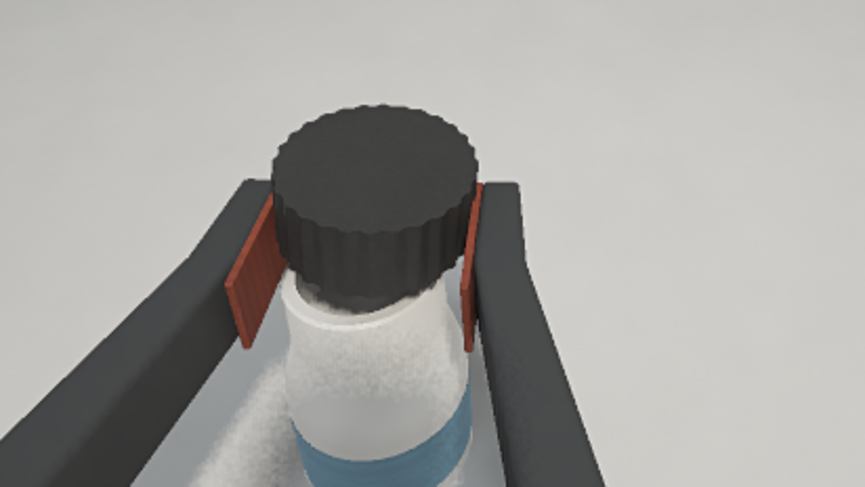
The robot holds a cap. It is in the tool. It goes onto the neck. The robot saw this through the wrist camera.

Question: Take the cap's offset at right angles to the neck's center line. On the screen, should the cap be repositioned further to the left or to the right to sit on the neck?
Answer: It should be repositioned further to the left.

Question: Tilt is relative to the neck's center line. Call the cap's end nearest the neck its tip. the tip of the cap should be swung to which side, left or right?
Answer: right

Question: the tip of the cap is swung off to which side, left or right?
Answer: left

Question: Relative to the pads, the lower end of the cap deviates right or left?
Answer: left

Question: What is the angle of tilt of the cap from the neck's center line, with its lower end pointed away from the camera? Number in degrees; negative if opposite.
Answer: 3

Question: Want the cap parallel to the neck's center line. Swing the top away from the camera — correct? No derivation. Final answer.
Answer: yes
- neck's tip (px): (362, 264)
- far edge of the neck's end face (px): (355, 215)
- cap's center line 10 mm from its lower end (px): (377, 181)
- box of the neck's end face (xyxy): [283, 213, 439, 324]
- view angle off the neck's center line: 47°
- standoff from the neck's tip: 10.4 mm
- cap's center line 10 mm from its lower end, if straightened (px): (371, 180)
